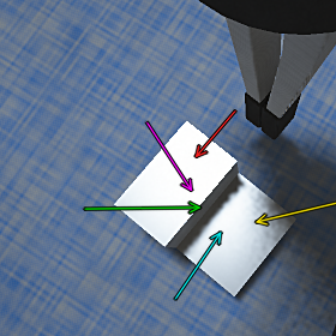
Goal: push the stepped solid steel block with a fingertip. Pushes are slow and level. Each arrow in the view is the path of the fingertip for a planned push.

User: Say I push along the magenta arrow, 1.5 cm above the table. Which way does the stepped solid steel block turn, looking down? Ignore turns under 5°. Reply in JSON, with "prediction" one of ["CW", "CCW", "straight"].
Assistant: {"prediction": "straight"}
